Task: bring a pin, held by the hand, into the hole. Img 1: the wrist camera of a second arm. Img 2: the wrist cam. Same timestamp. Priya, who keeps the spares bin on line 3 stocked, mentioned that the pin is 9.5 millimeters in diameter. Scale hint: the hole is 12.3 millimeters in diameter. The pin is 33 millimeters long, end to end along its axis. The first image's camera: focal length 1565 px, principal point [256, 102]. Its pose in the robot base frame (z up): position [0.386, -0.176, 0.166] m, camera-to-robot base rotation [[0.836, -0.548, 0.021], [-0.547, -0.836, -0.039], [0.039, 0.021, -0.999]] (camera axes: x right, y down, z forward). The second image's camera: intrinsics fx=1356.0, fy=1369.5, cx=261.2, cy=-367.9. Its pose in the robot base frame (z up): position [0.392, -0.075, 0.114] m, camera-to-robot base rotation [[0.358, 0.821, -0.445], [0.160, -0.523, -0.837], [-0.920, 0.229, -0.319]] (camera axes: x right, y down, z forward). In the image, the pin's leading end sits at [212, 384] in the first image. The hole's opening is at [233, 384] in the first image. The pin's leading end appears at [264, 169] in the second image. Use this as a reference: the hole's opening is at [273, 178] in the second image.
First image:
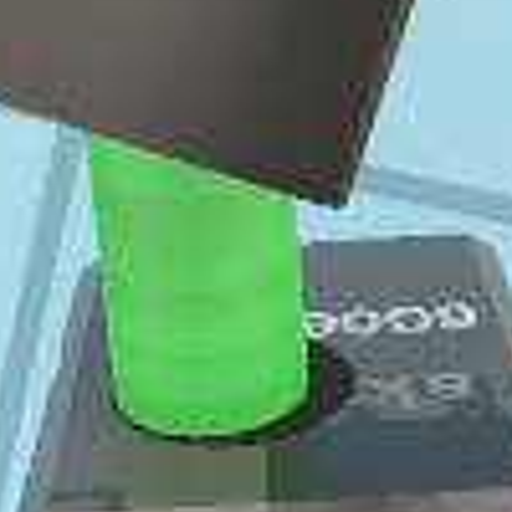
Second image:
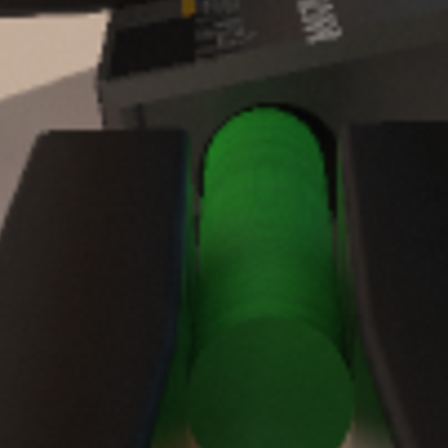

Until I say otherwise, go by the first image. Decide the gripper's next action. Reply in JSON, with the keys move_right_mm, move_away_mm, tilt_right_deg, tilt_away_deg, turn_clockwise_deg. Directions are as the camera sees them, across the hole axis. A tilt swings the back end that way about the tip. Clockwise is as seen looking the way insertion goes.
{"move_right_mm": 1.0, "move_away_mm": 0.5, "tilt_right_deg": 1, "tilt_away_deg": 2, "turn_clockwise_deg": 0}
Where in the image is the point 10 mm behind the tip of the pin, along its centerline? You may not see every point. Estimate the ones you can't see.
[194, 198]
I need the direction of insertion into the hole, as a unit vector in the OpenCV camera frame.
[0.06, 0.95, 0.29]
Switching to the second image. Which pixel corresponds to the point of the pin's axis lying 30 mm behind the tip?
[269, 369]
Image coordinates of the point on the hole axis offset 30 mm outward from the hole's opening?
[303, 383]
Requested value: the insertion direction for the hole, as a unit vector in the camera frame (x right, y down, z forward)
[-0.05, 0.00, 1.00]
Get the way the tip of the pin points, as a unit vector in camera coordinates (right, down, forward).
[-0.01, 0.00, 1.00]
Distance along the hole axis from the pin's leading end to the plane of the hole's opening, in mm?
0.4 mm
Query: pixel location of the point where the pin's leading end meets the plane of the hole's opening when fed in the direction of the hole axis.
[264, 167]
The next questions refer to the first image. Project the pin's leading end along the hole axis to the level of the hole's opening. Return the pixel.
[212, 391]
